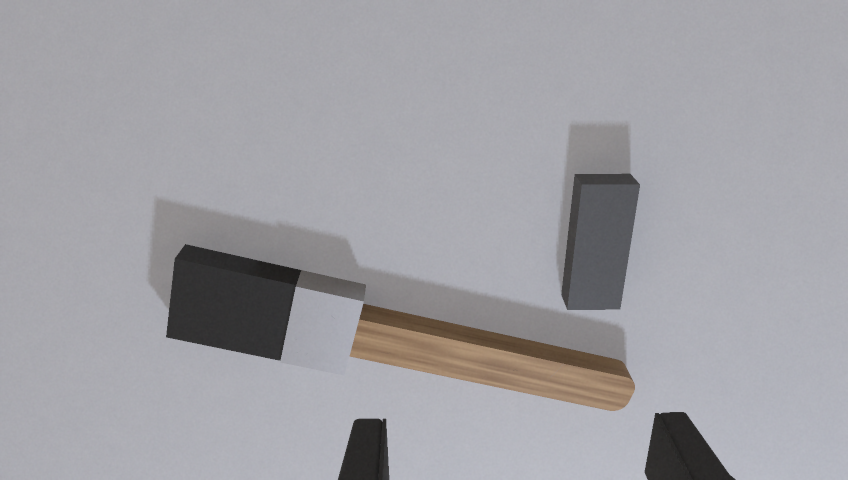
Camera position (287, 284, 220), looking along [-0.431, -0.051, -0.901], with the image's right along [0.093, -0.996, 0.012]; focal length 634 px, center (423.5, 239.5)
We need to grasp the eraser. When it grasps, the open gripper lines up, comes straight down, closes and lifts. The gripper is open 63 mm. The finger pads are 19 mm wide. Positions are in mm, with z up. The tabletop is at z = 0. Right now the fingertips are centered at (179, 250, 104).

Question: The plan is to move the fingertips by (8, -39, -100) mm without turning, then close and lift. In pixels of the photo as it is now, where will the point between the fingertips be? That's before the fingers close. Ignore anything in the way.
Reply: (585, 244)

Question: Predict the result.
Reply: It's held firmly, and lifts cleanly.

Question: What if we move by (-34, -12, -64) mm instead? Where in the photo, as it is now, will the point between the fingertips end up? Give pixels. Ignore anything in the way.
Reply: (509, 390)

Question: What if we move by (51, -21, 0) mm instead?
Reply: (656, 264)

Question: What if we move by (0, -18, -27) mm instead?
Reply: (569, 379)

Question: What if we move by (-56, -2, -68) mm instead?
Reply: (474, 427)

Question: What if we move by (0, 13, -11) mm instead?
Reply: (462, 410)

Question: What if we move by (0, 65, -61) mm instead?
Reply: (290, 296)
